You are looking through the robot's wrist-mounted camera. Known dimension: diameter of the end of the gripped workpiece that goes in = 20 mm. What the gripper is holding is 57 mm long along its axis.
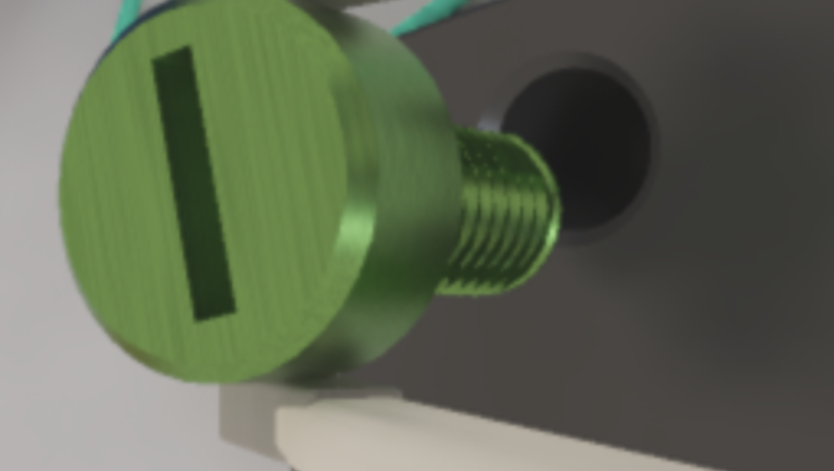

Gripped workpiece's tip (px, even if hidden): (487, 213)
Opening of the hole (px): (564, 148)
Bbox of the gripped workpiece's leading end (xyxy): [419, 138, 558, 289]
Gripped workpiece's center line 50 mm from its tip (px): (238, 187)
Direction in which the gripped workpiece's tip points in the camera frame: [0.68, 0.07, 0.73]
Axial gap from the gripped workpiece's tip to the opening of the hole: 19.0 mm
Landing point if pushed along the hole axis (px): (559, 213)
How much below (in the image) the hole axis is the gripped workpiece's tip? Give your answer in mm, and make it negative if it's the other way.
8.3
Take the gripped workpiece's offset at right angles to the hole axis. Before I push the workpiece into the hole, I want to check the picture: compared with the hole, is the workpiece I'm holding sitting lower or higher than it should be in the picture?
lower
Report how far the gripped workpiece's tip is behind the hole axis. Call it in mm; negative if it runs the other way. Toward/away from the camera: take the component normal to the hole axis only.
0.3
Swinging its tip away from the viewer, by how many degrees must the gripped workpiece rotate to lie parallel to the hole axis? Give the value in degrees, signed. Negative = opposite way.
0
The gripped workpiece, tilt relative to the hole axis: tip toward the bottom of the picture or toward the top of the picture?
Down
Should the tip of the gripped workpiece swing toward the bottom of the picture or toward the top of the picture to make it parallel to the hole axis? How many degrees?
Up, 3°
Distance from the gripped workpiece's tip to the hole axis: 8.3 mm
